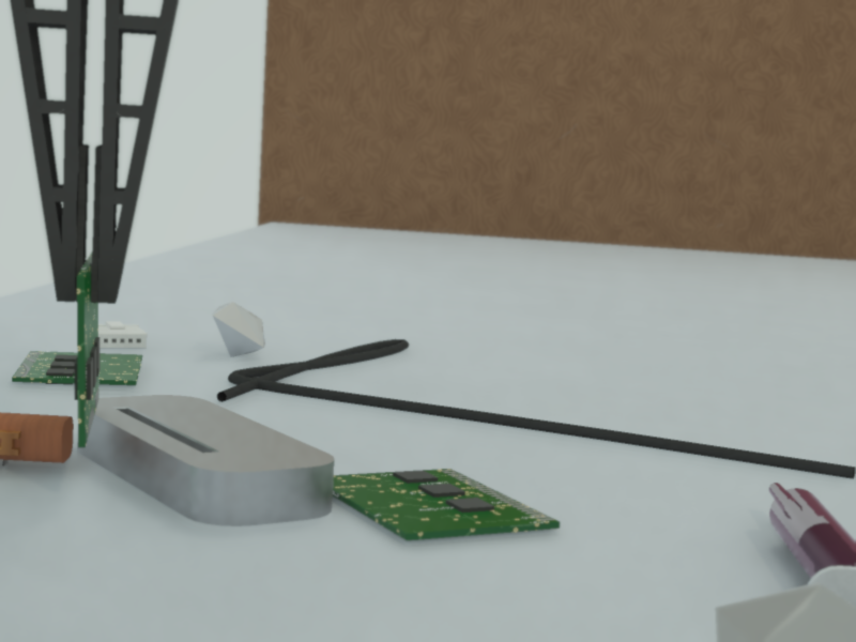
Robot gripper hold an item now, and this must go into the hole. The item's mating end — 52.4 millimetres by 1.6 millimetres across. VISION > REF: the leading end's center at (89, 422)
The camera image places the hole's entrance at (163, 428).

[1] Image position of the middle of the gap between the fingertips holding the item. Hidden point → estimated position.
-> (87, 299)
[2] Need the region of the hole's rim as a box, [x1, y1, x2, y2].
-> [114, 406, 218, 452]
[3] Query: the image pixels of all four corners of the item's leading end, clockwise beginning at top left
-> (92, 400), (98, 400), (85, 447), (78, 447)
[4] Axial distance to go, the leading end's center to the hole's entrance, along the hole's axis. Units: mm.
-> 1.6 mm
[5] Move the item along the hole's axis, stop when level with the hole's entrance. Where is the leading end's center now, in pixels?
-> (89, 428)
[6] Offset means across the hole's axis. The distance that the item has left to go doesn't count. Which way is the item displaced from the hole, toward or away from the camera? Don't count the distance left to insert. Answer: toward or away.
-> toward
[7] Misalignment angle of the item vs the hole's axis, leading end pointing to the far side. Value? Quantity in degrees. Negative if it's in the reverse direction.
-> +0.9
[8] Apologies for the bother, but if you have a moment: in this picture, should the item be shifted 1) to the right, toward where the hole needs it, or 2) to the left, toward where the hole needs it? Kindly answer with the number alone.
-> 1
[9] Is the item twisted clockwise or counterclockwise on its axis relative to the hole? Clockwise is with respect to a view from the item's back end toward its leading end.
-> Clockwise
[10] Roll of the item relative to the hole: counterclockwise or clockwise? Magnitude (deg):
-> 23.8° clockwise
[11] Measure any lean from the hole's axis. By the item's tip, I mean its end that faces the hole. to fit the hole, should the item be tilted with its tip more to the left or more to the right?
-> left
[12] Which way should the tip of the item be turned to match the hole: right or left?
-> Left
